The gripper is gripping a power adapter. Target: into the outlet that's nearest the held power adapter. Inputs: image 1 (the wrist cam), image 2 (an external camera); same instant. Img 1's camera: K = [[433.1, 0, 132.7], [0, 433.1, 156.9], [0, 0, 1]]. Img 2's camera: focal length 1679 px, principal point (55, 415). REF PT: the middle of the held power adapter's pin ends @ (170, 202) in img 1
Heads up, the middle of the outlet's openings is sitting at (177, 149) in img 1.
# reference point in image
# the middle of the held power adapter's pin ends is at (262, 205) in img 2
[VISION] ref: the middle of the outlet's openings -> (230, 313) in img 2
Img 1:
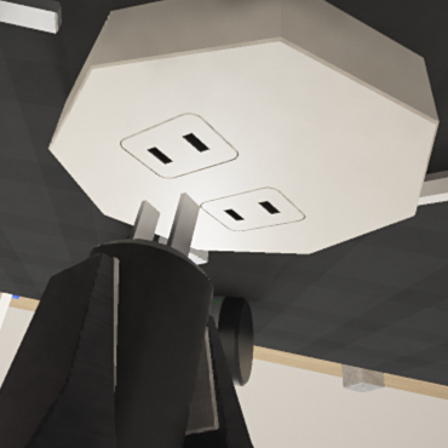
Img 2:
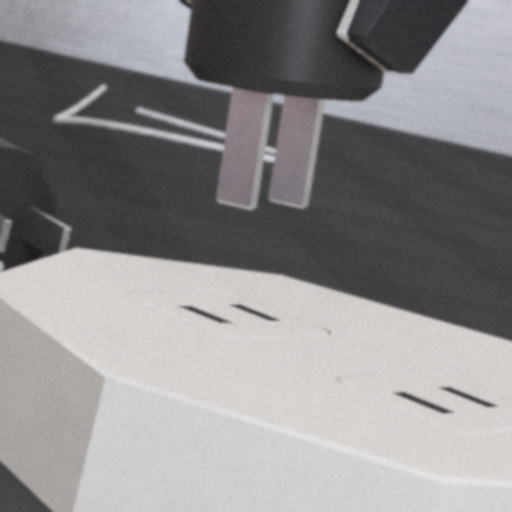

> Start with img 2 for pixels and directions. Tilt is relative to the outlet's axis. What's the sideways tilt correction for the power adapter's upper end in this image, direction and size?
Right, 6°
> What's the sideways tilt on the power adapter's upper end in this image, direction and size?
Left, 6°
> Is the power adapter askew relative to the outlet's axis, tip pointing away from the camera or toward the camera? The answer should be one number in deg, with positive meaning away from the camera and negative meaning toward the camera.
-1
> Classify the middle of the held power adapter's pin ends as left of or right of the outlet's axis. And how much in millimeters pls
right, 0.5 mm
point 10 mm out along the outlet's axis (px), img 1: (172, 180)
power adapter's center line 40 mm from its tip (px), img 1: (121, 369)
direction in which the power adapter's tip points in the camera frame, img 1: [0.29, -0.78, 0.56]
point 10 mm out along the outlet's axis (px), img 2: (247, 249)
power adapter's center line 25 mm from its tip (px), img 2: (288, 33)
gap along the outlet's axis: 16.8 mm
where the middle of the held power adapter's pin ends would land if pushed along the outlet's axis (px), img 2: (233, 313)
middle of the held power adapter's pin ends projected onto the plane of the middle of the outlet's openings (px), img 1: (179, 148)
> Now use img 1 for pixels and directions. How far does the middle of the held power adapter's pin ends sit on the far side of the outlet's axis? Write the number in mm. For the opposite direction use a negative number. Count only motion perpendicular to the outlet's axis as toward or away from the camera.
-0.6
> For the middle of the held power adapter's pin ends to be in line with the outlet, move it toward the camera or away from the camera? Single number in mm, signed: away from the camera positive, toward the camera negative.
+0.6
